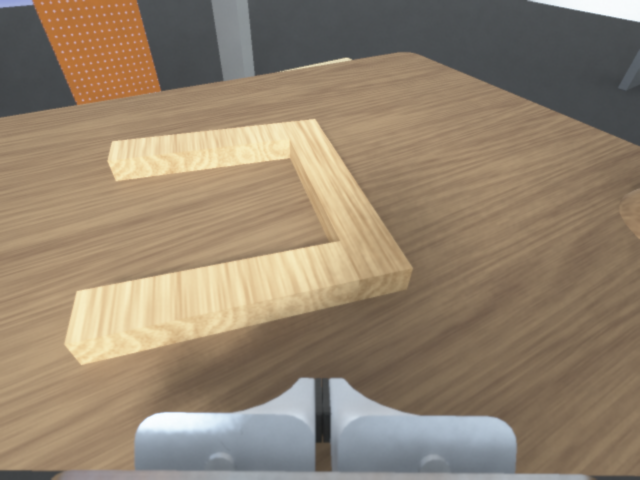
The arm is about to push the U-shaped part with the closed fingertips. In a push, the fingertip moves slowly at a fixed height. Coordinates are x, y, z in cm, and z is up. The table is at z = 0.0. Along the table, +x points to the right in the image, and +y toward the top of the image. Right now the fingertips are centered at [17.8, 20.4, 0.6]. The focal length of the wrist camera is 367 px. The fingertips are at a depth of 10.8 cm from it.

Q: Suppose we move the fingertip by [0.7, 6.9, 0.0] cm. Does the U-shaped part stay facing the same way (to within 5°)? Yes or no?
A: No

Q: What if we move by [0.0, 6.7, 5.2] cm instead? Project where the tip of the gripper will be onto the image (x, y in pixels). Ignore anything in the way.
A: [324, 120]

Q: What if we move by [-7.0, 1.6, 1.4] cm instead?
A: [86, 312]

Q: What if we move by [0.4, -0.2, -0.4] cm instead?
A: [336, 402]
